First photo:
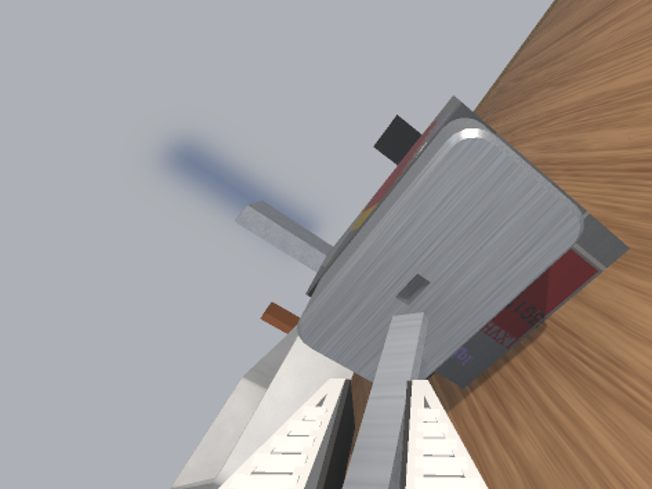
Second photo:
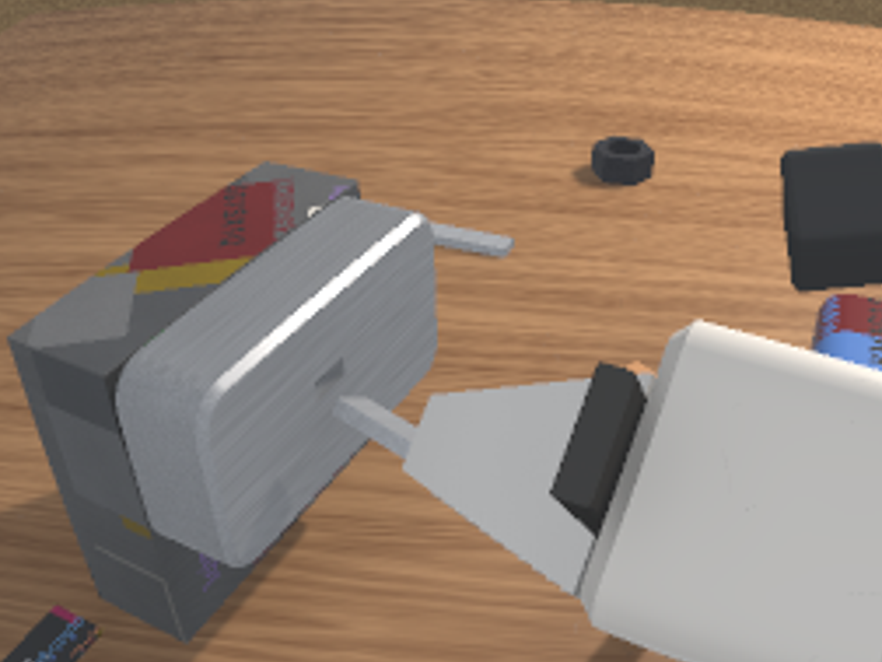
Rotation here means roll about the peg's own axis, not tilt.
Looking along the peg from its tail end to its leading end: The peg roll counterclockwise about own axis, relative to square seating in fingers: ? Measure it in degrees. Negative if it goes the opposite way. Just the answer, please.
22
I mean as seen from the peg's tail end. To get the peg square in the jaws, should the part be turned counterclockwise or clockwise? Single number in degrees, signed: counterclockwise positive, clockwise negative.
-22
